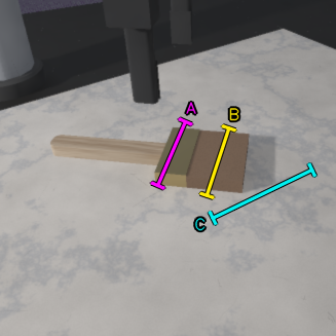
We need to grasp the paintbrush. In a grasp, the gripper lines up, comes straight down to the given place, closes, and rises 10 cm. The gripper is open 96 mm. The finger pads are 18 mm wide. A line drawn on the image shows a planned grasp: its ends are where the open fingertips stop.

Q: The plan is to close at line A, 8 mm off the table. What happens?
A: It's held firmly, and lifts cleanly.
